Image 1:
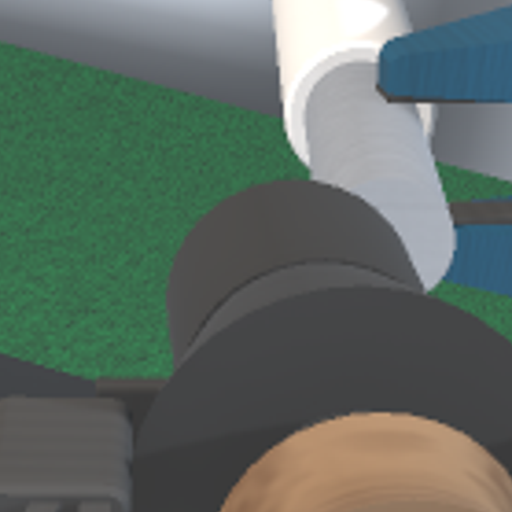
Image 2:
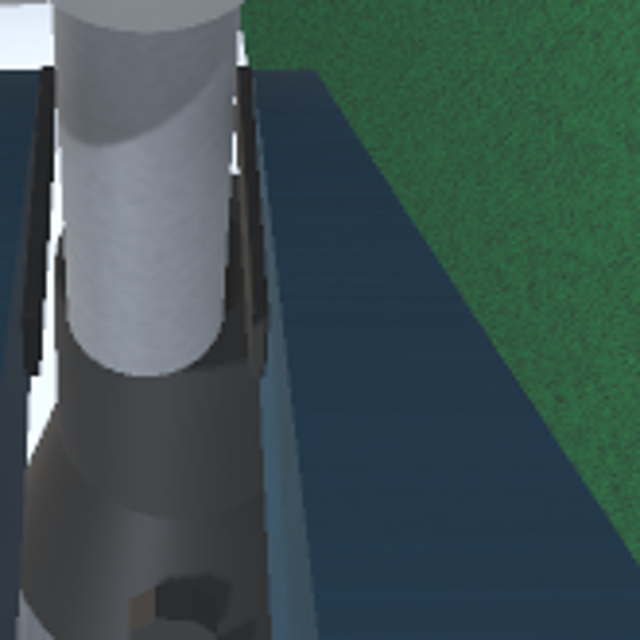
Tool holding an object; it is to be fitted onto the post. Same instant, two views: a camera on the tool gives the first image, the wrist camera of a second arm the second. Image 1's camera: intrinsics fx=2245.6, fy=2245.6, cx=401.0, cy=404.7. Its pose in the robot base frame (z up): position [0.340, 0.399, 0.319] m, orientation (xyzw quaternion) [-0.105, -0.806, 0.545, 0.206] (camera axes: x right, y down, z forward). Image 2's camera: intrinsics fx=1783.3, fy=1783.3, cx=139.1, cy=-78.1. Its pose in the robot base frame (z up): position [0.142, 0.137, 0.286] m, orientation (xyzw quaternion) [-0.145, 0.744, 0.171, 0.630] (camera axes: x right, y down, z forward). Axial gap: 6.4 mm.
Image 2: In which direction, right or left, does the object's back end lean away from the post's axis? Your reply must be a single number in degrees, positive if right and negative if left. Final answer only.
-1

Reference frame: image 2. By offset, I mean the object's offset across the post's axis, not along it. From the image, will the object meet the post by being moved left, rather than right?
Yes

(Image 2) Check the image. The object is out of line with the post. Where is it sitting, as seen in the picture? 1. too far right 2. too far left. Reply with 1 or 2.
1

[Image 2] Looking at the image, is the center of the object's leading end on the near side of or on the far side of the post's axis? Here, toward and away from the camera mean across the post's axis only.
far side

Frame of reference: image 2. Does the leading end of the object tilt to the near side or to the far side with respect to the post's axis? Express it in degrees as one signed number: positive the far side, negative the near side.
4

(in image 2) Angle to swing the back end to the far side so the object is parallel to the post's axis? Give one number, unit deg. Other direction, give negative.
4

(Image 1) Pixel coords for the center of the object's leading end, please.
[291, 298]

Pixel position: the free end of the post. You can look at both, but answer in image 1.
[388, 242]

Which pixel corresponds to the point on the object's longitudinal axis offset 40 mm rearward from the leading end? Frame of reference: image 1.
[347, 486]

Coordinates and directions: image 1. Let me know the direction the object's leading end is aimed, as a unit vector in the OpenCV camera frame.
[-0.15, -0.38, 0.91]

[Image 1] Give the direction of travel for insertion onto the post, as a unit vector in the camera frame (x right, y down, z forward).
[-0.08, -0.40, 0.91]

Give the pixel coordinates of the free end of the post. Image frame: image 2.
[145, 307]

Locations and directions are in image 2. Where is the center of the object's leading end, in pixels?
[185, 260]

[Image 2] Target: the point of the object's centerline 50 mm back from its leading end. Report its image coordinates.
[165, 571]

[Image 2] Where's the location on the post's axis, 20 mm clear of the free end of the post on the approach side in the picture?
[145, 438]

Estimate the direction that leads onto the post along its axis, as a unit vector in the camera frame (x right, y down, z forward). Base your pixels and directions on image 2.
[0.00, -0.71, -0.70]

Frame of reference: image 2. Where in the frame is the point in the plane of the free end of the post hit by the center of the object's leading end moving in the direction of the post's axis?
[186, 215]

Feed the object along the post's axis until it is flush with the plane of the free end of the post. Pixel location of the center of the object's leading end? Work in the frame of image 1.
[288, 273]

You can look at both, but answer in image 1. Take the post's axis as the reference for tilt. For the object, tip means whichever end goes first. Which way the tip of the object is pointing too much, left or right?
It points too much to the left.
